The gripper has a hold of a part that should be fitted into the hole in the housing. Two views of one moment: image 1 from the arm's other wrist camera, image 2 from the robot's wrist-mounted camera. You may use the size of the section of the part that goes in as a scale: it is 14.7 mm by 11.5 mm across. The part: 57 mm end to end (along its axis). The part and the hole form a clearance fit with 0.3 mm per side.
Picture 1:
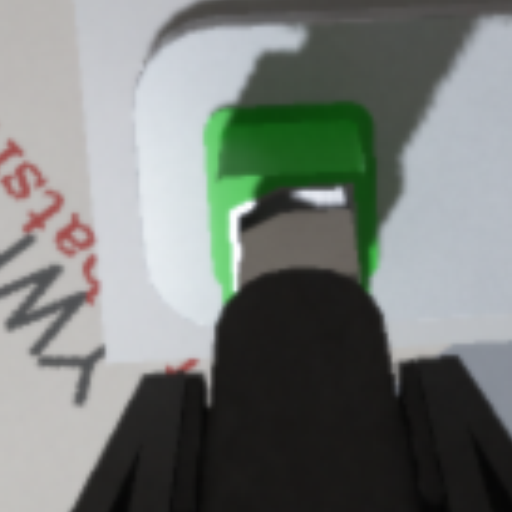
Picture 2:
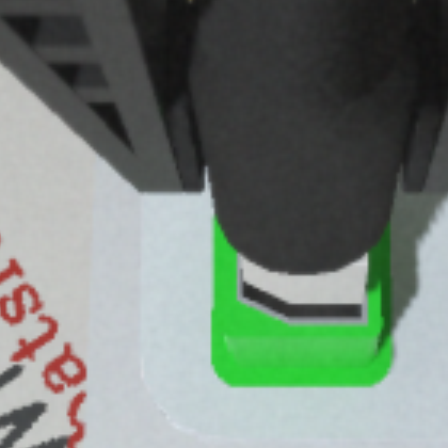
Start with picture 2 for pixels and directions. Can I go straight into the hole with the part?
Yes. It's lined up and straight, so guide it straight in.
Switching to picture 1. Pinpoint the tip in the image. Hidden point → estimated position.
(297, 276)
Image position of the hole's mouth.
(295, 257)
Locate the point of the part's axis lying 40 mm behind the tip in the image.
(307, 486)
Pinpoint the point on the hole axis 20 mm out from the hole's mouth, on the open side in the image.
(299, 342)
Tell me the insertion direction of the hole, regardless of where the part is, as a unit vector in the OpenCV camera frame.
[-0.05, -0.27, 0.96]
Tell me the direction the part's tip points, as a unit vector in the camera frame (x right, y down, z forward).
[-0.05, -0.26, 0.96]
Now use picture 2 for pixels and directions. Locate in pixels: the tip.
(303, 231)
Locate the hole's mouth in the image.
(301, 245)
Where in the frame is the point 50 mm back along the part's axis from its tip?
(303, 48)
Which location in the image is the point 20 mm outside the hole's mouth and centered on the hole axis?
(301, 191)
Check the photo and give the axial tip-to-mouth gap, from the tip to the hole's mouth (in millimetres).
5.2 mm
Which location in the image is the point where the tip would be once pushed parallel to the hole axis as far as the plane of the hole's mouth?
(303, 244)
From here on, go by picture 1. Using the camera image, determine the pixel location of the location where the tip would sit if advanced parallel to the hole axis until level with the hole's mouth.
(296, 256)
